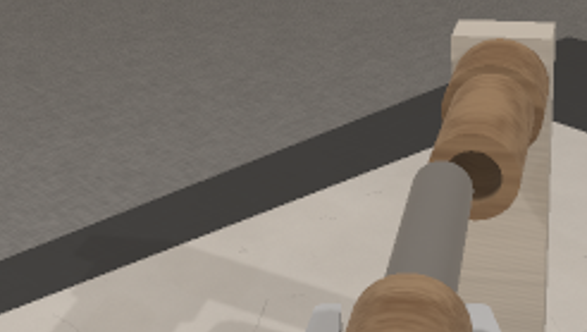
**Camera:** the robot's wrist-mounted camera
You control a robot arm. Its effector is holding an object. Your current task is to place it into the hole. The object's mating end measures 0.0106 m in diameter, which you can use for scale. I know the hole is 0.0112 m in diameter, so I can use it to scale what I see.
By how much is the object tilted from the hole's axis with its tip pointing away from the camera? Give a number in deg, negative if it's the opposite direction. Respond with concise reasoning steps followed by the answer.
Tip at (442, 190)
30 mm back along its center line: (425, 264)
If it were straight, that would be at (412, 275)
The difference has a component of 14.2 px nearer to the camera
At about 5.85 px/mm, that's 14.2 / 5.85 = 2.4 mm
Its back end leans asin(2.4 / 30) = 5° that way, so its tip points further from the camera
Answer: +5
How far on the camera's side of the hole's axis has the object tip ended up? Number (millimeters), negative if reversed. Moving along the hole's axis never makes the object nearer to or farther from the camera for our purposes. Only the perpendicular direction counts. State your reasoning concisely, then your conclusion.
Tip at (442, 190), hole at (472, 177)
Gap along the axis ≈ 25.2 mm
Pushed straight in, it lands at (461, 133)
Its miss has a component of 38.6 px nearer to the camera
Scale that way ≈ 4.77 px/mm
Offset = 38.6 / 4.77 = 8.1 mm
Answer: +8.1
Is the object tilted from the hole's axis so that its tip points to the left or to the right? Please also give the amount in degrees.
3° left
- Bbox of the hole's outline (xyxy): [444, 151, 501, 203]
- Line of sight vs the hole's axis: 26°
